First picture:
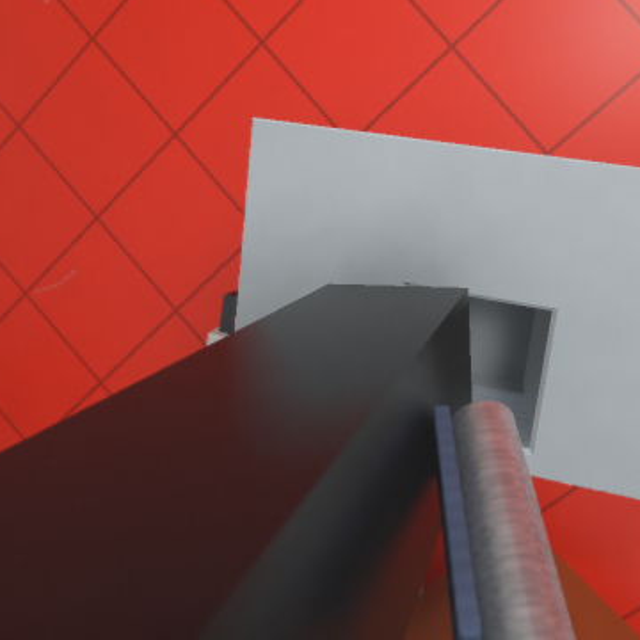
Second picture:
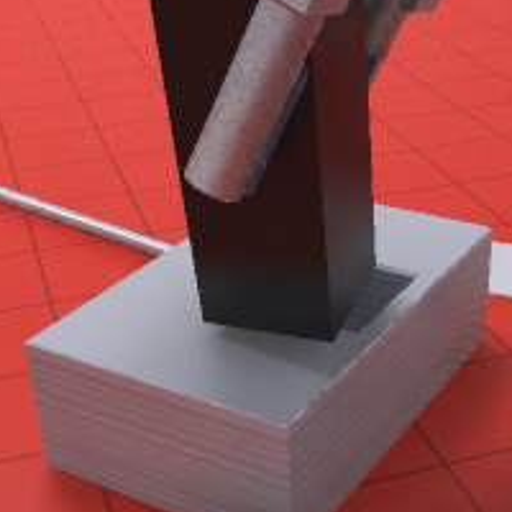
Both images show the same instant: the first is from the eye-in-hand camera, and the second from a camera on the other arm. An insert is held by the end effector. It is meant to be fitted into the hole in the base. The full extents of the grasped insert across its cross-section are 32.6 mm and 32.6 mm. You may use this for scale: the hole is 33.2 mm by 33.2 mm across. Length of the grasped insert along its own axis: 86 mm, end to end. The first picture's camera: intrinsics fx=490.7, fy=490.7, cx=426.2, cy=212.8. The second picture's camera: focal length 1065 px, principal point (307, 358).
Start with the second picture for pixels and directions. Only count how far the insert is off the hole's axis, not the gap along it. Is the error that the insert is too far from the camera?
No
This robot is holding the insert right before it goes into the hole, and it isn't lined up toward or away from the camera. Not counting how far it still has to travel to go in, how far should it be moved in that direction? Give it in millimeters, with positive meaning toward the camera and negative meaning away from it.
-12.3 mm
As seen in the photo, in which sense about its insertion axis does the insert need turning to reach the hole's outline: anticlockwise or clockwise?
clockwise
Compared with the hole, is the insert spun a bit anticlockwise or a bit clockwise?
anticlockwise
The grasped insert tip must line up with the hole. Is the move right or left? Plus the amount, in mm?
Right, 9.4 mm
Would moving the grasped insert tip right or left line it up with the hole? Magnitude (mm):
Right, 9.4 mm
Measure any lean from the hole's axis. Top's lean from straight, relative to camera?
6.0° toward the camera.
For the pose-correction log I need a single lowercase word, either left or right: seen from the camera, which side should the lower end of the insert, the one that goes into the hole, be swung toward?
left
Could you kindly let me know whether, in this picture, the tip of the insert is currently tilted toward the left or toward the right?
The tip is tilted toward the right.
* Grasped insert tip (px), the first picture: (398, 357)
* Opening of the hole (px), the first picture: (467, 368)
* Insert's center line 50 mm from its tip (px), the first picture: (269, 508)
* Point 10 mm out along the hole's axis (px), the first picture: (463, 388)
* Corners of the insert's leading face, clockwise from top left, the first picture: (328, 283), (468, 287), (473, 435), (336, 419)
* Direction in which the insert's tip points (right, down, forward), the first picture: [0.27, -0.10, 0.96]
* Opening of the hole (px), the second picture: (329, 287)
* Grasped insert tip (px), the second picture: (291, 293)
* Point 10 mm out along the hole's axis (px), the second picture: (329, 251)
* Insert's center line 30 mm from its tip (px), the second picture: (280, 183)
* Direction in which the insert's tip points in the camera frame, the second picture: [0.08, 0.79, 0.61]
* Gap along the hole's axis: 4.9 mm
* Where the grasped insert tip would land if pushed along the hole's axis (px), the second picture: (292, 311)
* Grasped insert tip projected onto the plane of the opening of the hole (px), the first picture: (403, 349)
